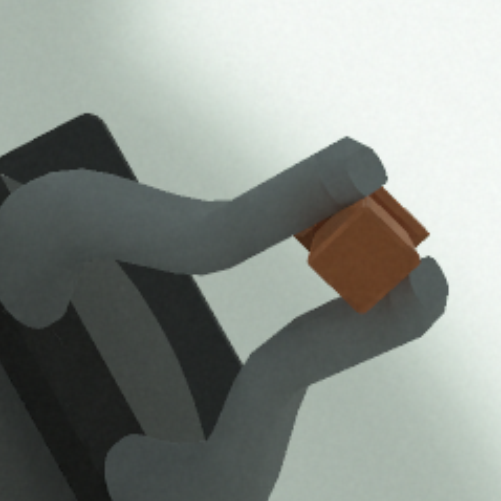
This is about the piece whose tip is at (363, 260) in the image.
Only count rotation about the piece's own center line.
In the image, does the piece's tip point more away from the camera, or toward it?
toward
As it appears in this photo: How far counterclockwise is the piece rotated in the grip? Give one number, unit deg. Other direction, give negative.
16
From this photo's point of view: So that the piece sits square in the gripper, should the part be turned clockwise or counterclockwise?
clockwise
